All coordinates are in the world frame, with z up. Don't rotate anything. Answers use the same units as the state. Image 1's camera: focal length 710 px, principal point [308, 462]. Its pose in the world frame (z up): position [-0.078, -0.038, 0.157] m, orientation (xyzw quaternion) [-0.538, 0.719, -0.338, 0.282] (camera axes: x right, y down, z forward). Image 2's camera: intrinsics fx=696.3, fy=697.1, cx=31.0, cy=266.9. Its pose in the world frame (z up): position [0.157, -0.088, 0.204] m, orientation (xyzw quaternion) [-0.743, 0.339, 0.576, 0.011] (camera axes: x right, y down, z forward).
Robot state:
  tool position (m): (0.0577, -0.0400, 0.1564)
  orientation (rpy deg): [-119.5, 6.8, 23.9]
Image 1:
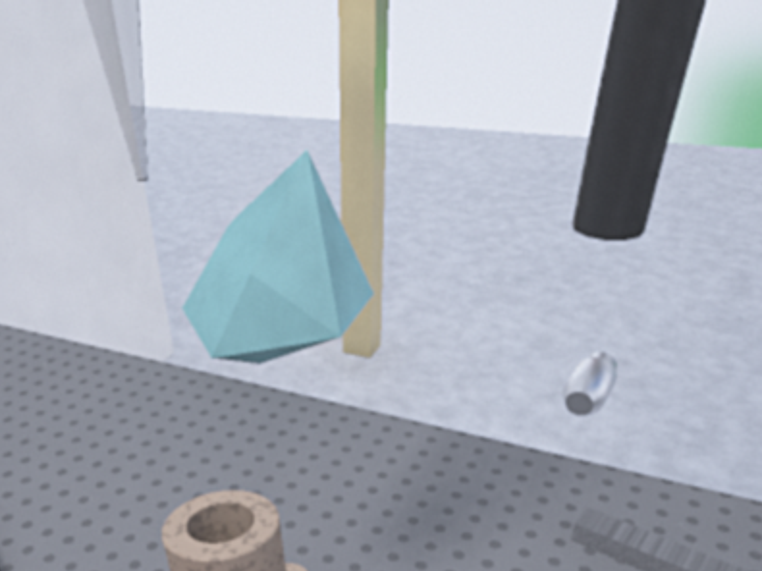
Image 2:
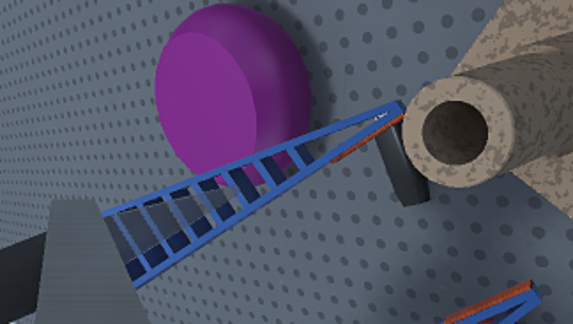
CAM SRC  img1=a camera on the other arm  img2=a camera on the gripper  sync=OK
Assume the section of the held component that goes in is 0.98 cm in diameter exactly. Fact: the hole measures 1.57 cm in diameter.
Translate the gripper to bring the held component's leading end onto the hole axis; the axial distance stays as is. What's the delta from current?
(-0.0046, -0.0023, 0.0006)
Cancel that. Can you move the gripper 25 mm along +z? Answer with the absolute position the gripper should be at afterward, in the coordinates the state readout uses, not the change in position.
(0.0577, -0.0400, 0.1814)
